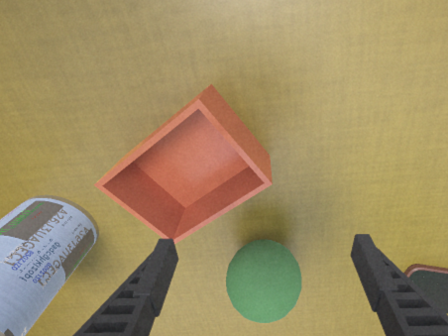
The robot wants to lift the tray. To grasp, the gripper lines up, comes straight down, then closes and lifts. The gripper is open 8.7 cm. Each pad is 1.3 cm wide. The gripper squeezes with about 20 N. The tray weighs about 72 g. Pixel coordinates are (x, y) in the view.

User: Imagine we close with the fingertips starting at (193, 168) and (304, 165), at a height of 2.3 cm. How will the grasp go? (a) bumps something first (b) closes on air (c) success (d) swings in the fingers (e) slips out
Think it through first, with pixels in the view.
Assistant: Way in: clear.
The fingers overlap it by 2.2 cm from their tips.
Width at the pads: 1.3 cm
Once gripped, the pads press on it about 20° from head-on.
Weight: about 72 g
Center of mass: (192, 165), 5.8 cm horizontally from the middle of where it's gripped
The pads can hold that.
Answer: c
